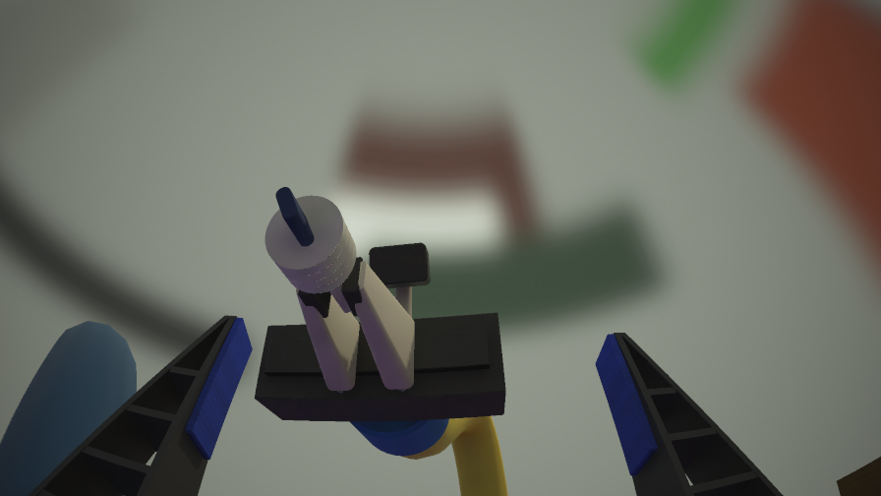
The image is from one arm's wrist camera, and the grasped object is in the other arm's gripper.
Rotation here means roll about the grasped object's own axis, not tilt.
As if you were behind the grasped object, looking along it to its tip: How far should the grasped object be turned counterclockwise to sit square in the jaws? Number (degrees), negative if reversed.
25.9
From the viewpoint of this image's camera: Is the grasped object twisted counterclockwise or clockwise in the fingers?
counterclockwise
